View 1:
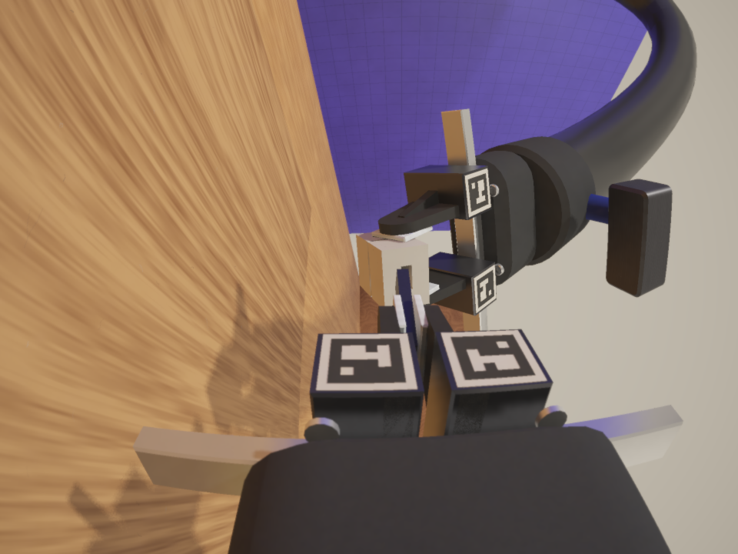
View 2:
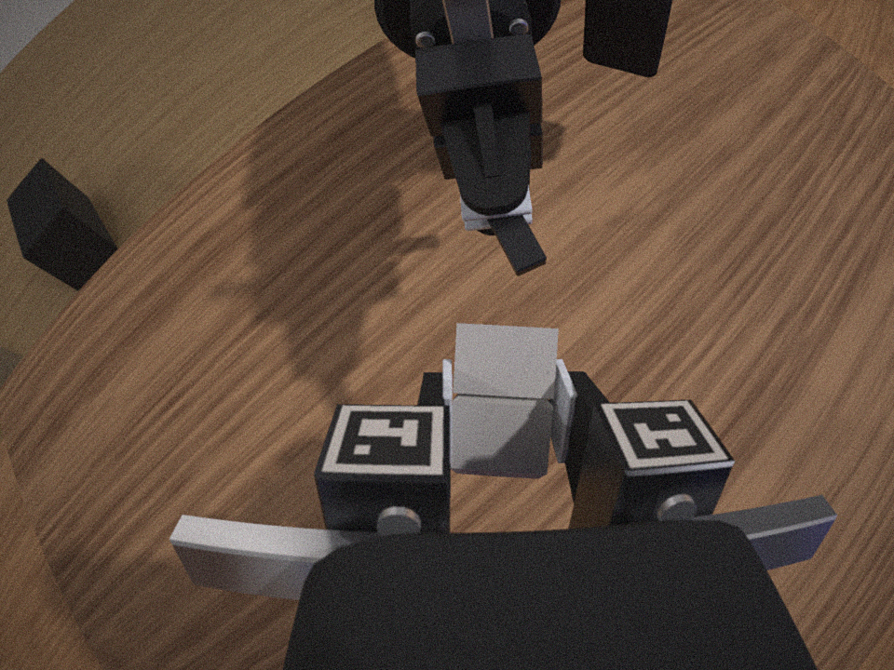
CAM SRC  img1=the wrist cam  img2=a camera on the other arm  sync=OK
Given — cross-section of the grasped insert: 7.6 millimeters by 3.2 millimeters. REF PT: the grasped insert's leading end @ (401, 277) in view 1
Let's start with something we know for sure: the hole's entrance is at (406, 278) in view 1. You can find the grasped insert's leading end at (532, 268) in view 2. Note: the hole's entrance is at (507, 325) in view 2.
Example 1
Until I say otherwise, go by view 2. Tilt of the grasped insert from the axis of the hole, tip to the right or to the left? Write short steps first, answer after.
Tip at (532, 268)
10 mm back along its center line: (513, 232)
If it were straight, that would be at (533, 224)
The difference has a component of 20.6 px to the left
At about 4.35 px/mm, that's 20.6 / 4.35 = 4.7 mm
Its tail end leans asin(4.7 / 10) = 28° that way, so its tip points to the right
=> right

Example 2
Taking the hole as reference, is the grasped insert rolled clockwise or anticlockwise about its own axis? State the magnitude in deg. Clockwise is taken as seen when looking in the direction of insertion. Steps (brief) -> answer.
Across its tip, its midline runs from (518, 274) to (545, 262)
Matched to the hole, that would run from (518, 274) to (545, 262)
So it's rolled about 0°
=> 0 degrees

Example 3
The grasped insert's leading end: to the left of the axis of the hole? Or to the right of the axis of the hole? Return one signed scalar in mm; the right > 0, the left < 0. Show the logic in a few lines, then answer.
Tip at (532, 268), hole at (507, 325)
Gap along the axis ≈ 13.3 mm
Pushed straight in, it lands at (529, 327)
Its miss has a component of 22.0 px to the right
Scale that way ≈ 4.6 px/mm
Offset = 22.0 / 4.6 = 4.8 mm
=> 4.8

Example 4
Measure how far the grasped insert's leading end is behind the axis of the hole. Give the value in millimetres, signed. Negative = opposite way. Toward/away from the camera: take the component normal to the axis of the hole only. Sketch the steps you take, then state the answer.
View 2: tip at (532, 268), hole at (507, 325)
View 1: tip at (401, 277), hole at (406, 278)
Let g be the gap along the axis, d the offset away from view 2's camera, and s the offset to the right in view 2
s ≈ 4.8 mm
In view 2 it looks 13.3 mm out along the axis: 1.0 g = 13.3
In view 1 it looks -1.2 mm out along the axis: 0.46 g - 0.68 d - 0.57 s = -1.2
Solving: g = 13.3 mm, d = 6.7 mm
=> 6.7

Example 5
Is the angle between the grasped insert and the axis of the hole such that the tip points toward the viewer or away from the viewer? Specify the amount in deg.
toward, 17 degrees

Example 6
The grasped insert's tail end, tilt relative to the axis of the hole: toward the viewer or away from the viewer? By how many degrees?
away, 17 degrees

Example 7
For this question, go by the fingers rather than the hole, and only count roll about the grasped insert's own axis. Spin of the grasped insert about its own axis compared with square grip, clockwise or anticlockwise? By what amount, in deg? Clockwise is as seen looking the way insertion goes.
0 degrees
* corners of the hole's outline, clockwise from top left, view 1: (400, 266), (411, 265), (412, 289), (402, 290)
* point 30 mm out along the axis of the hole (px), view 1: (451, 310)
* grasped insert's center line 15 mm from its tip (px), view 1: (406, 320)
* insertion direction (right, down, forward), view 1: [-0.29, -0.27, 0.92]
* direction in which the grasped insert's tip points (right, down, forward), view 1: [-0.02, -0.71, 0.70]
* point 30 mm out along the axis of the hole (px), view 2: (513, 187)
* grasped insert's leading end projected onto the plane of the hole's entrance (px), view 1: (385, 266)

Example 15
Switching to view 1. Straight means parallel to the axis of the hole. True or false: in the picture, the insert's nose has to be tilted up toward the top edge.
False
